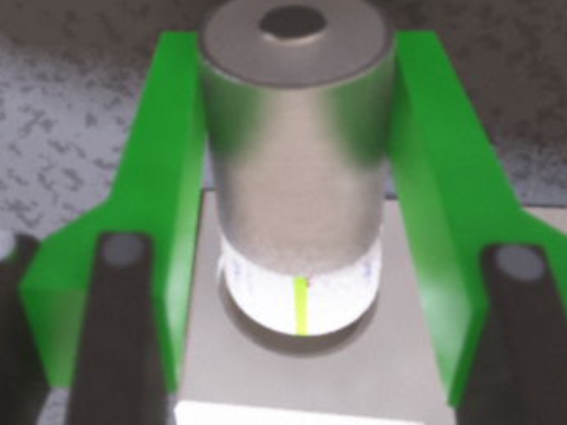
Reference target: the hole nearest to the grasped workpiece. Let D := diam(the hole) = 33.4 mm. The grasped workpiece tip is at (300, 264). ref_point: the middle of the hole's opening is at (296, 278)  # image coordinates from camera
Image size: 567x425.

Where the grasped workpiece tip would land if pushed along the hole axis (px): (298, 295)
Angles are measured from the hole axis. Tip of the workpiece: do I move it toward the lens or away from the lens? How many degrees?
Away from the lens, 4.2°
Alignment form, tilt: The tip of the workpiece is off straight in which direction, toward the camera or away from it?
The tip is off straight by 4.2° toward the camera.
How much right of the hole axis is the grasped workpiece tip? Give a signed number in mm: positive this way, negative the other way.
0.7
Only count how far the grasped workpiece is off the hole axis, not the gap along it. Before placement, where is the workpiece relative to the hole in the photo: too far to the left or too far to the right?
It's too far to the right.
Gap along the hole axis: 12.1 mm
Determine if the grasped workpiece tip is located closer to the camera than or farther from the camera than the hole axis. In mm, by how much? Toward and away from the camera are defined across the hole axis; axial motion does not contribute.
Closer, 4.3 mm
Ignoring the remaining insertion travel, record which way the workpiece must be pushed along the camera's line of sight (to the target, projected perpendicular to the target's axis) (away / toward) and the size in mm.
Away, 4.3 mm
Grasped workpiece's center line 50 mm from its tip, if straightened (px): (309, 95)
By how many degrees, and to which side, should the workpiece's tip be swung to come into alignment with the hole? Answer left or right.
3.0 degrees, left
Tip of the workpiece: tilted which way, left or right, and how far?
3.0° to the right
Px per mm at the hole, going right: 4.3
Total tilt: 5.2°
